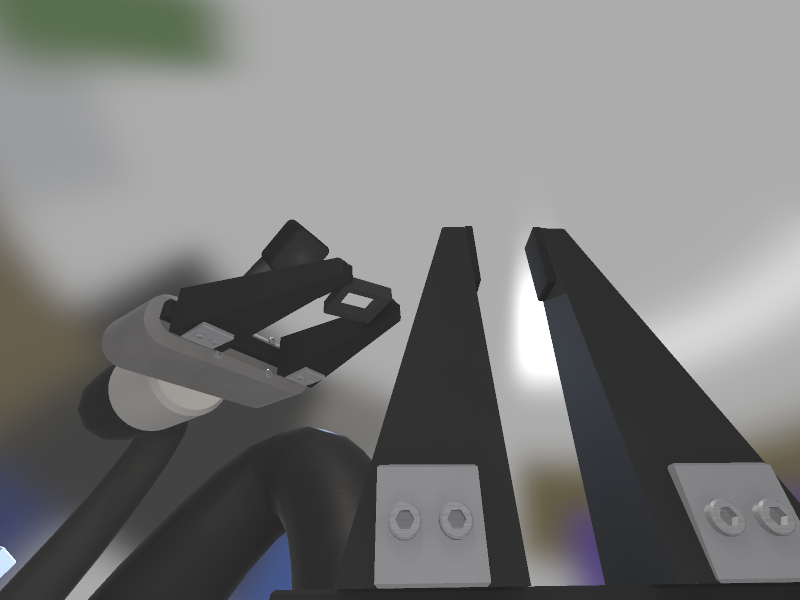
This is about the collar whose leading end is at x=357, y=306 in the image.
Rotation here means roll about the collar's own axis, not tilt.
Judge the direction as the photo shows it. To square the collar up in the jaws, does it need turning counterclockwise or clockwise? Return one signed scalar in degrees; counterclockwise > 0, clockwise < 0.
-26.0
